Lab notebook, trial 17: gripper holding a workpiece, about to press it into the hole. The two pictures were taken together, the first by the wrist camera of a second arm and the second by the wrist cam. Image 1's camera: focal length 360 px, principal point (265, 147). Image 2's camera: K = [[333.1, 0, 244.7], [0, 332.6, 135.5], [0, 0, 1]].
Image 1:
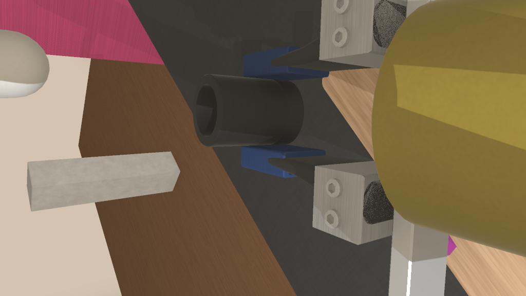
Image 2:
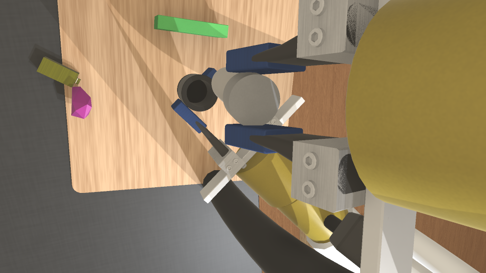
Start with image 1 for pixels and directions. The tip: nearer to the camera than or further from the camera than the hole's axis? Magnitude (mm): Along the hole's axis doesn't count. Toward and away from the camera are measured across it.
3.0 mm further

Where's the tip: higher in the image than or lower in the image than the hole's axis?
higher

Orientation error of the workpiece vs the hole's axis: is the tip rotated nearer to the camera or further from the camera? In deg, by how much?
4° further

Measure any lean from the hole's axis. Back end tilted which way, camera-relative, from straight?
Toward the camera.

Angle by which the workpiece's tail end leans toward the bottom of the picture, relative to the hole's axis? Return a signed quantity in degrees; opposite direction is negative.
+4

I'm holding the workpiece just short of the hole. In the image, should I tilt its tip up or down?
Down
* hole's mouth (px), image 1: (205, 110)
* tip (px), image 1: (48, 65)
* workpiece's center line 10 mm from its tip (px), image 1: (8, 64)
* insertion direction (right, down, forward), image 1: [0.84, -0.03, 0.54]
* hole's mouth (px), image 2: (200, 93)
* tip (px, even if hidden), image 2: (224, 81)
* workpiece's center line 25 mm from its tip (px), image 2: (234, 88)
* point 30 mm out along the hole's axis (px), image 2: (207, 96)
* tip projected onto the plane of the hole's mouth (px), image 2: (209, 78)
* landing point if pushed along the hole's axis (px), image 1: (203, 77)
